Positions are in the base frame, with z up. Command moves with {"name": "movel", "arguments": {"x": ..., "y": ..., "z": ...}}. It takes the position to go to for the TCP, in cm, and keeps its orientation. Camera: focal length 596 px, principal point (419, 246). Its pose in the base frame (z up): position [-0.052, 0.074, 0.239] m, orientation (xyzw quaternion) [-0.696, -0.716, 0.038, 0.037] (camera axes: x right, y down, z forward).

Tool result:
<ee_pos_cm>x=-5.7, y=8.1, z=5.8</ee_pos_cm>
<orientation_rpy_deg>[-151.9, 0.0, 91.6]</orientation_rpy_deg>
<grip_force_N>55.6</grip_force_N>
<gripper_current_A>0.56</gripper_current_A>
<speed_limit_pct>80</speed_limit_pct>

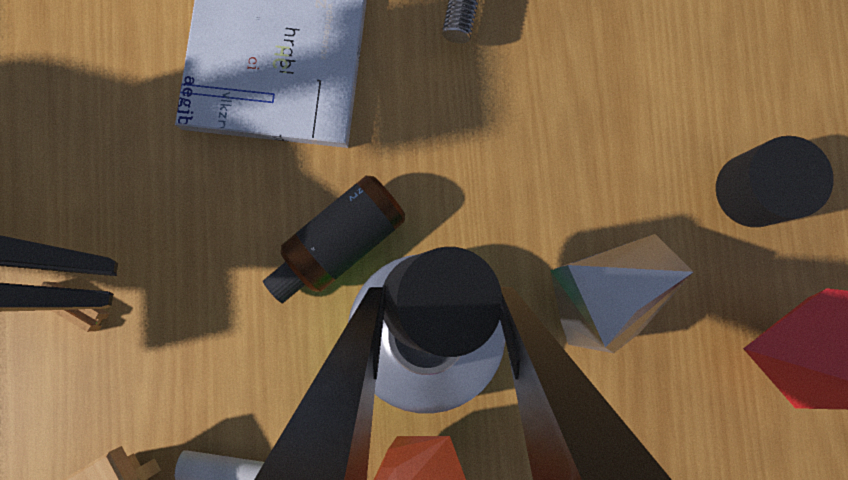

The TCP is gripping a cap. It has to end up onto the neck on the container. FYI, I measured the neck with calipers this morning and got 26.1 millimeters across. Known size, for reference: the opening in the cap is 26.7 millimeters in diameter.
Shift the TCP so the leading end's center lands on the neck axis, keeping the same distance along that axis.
{"name": "movel", "arguments": {"x": -4.6, "y": 8.1, "z": 5.8}}
